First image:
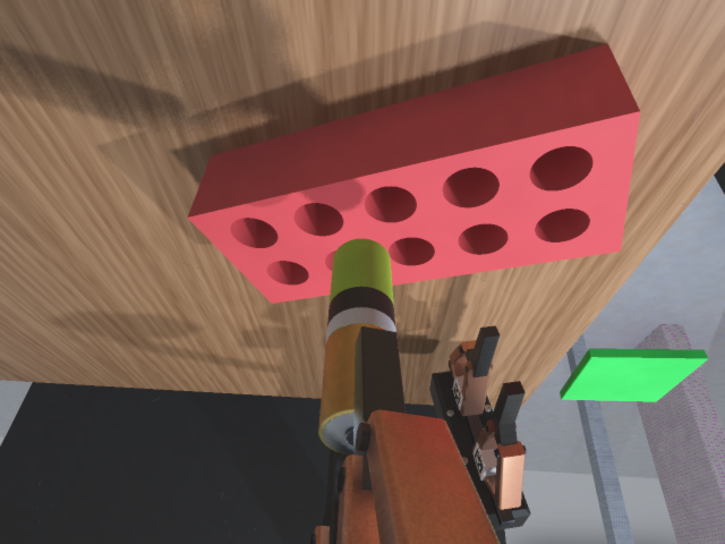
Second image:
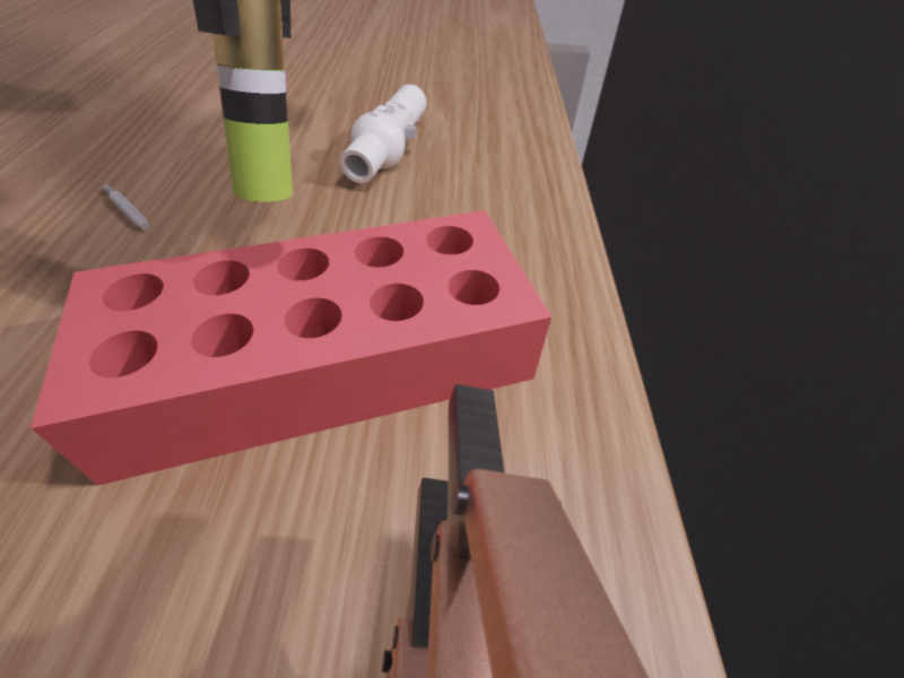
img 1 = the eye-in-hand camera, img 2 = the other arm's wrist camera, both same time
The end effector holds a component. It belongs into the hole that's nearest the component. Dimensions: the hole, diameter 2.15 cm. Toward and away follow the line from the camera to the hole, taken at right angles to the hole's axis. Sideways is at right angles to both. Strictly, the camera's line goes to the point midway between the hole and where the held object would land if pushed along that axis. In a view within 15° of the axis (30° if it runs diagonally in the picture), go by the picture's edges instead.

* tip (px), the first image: (361, 261)
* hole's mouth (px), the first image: (390, 205)
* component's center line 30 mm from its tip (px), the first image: (361, 319)
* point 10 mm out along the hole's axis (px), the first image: (389, 223)
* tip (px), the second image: (263, 193)
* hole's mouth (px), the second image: (303, 263)
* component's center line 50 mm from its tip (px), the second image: (248, 38)
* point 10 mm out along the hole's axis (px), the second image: (298, 244)
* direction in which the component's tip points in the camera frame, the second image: [-0.11, 0.84, 0.53]
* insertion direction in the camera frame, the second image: [-0.04, 0.66, 0.75]
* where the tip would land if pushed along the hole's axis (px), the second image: (281, 258)
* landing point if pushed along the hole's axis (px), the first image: (366, 199)

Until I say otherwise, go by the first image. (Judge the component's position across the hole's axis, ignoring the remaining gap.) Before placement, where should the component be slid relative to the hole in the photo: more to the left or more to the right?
It should be slid more to the right.

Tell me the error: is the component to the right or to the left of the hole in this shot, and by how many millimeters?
To the left, 9.9 millimeters

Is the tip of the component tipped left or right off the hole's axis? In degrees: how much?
left, 3°

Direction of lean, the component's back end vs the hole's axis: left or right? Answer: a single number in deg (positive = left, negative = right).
-3

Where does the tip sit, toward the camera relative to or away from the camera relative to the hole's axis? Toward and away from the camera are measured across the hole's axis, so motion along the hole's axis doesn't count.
toward

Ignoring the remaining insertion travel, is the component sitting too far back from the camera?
No.

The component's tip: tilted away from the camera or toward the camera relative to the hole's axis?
away

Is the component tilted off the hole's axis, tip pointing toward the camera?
no

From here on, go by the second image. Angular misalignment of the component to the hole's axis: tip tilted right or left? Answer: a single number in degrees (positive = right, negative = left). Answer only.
-10
